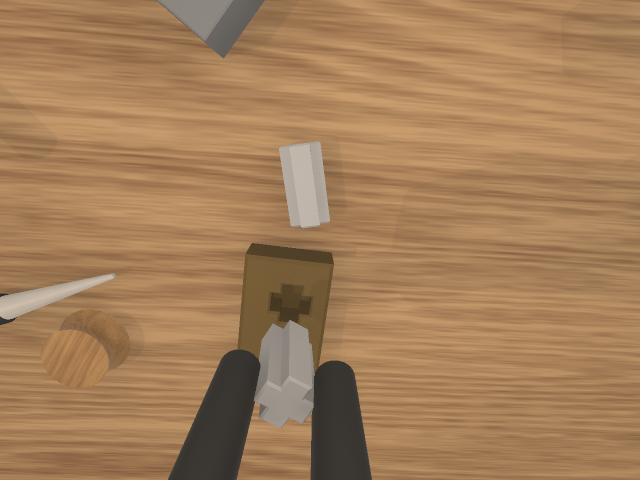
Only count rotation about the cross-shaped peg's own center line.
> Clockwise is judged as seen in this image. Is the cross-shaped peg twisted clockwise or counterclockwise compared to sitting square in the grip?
Clockwise

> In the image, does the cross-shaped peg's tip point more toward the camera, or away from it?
Away
